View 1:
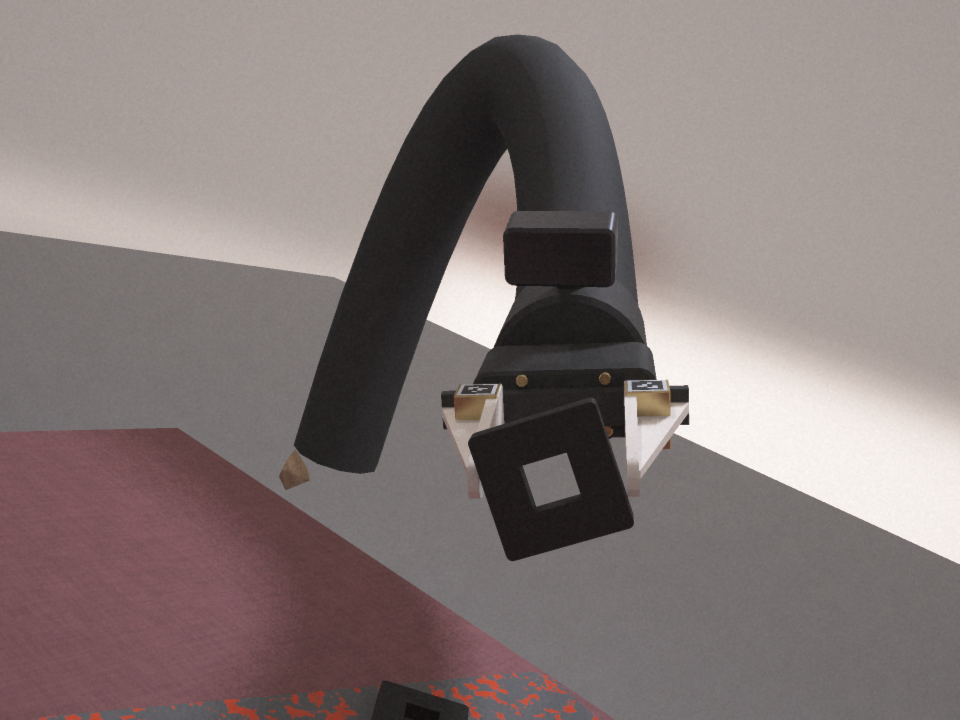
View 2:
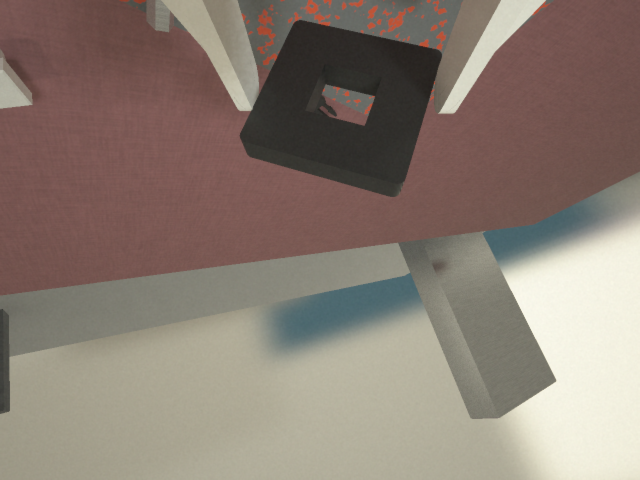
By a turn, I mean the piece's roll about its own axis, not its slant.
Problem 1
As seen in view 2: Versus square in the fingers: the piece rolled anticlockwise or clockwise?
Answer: clockwise

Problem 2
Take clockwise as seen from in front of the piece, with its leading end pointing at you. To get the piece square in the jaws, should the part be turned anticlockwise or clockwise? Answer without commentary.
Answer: clockwise

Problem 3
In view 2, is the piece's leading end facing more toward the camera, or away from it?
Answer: away

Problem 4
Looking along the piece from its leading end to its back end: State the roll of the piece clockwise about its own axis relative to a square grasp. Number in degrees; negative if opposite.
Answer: -16

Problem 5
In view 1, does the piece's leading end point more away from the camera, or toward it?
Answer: toward
